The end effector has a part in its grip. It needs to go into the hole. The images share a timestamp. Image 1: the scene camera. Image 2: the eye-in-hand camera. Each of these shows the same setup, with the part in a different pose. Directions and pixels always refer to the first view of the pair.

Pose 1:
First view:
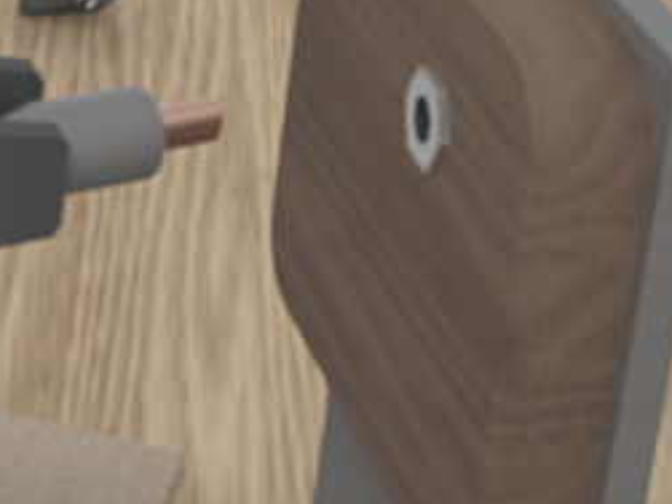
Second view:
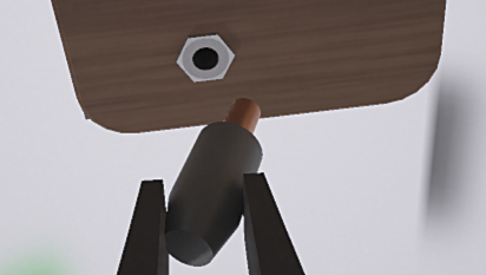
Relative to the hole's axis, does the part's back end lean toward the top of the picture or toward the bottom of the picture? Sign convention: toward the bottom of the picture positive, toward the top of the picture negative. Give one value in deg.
8

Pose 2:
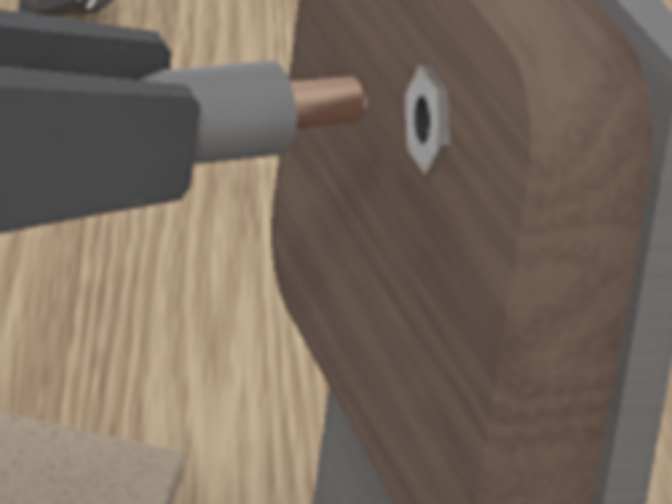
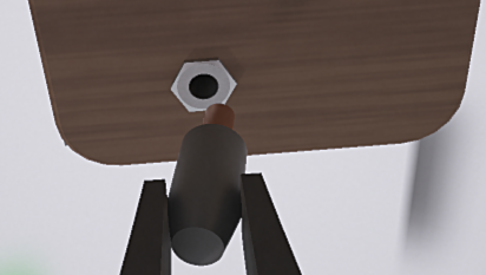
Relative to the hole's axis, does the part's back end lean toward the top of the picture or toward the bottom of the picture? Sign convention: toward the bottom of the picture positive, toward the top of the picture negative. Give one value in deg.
4
